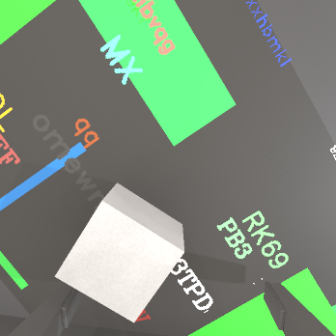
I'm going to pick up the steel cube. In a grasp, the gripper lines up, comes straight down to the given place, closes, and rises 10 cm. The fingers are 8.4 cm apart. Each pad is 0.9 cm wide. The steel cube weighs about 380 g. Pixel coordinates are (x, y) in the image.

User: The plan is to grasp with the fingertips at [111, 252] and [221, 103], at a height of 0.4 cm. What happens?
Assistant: A finger hits the steel cube on the way in.
